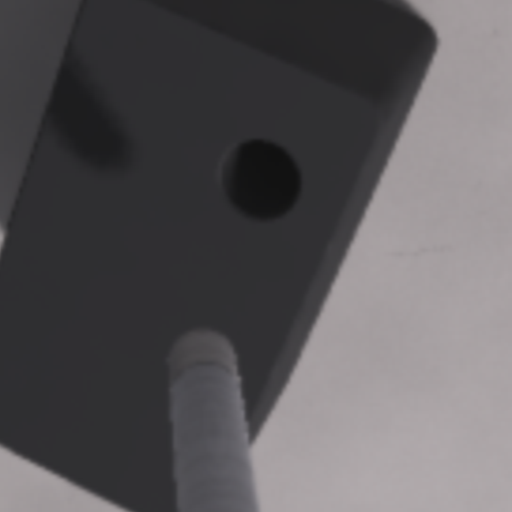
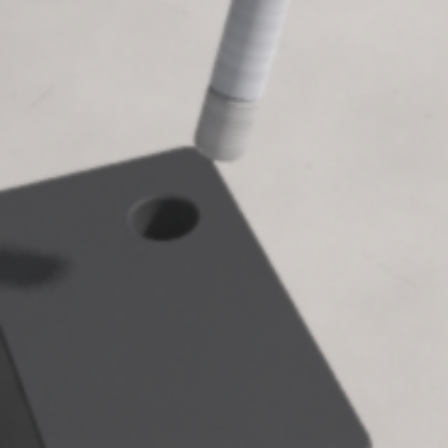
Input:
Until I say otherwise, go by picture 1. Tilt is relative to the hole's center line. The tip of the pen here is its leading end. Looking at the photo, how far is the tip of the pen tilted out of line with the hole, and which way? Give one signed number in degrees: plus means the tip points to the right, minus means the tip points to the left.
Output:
-20°
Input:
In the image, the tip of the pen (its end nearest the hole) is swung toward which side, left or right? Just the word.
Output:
left
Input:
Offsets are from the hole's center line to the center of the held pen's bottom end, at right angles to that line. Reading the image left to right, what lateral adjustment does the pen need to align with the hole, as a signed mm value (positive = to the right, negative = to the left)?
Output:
+0.6 mm
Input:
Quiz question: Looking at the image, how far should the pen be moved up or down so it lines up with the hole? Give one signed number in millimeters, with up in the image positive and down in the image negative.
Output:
+14.2 mm
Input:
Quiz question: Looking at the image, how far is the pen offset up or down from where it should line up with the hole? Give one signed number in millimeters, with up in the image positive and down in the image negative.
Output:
-14.2 mm
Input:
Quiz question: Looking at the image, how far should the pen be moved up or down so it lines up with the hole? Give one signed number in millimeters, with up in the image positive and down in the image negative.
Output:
+14.2 mm
